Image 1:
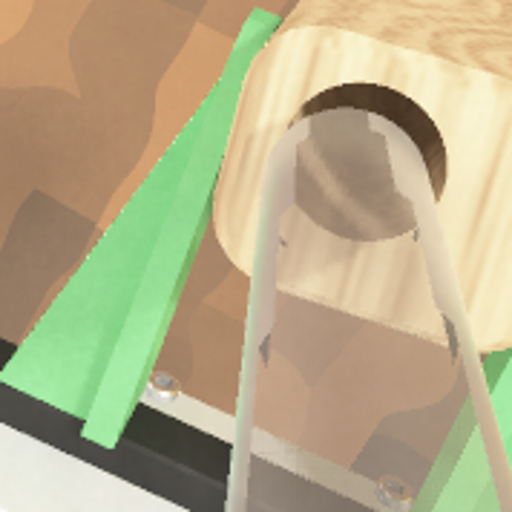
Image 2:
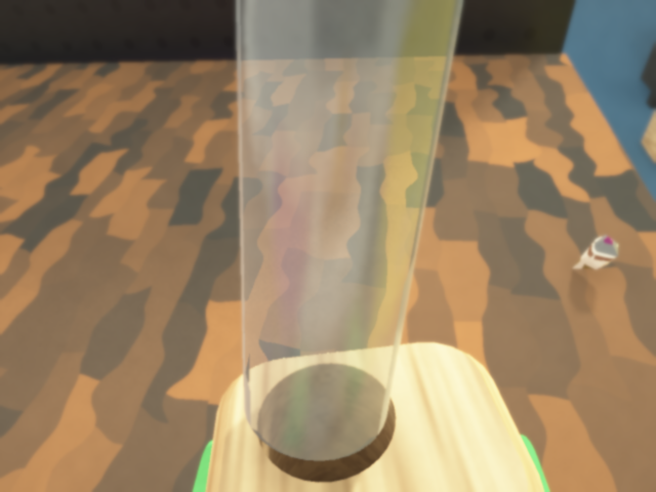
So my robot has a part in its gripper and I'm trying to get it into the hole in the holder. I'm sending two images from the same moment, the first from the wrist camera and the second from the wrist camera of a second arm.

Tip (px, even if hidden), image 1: [344, 185]
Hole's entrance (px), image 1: [363, 162]
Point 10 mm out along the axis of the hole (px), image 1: [349, 199]
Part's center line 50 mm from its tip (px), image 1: [367, 467]
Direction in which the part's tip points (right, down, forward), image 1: [0.05, -0.18, 0.98]
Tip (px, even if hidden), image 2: [315, 404]
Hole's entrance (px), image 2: [326, 415]
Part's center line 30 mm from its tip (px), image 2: [337, 138]
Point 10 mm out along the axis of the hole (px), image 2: [318, 355]
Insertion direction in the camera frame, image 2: [0.08, 0.84, 0.54]
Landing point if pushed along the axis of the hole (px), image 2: [318, 425]
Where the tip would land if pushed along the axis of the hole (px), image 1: [350, 171]
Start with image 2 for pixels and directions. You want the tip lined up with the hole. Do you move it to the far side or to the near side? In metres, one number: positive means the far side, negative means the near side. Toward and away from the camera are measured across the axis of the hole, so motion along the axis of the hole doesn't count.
0.0013
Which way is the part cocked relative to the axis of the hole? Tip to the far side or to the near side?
Near side
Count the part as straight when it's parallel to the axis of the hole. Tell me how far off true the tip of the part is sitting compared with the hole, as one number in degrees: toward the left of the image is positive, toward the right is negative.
9.1°
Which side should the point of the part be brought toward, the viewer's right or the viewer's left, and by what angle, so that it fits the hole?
The viewer's right, 9.1°
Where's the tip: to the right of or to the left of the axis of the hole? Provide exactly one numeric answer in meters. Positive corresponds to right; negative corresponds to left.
-0.0010
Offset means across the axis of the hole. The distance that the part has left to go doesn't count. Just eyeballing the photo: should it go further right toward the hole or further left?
It should go further right.
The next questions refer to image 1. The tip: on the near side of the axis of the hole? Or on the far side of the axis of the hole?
Far side
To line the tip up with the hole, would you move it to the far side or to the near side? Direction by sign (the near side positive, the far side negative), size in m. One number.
0.0014
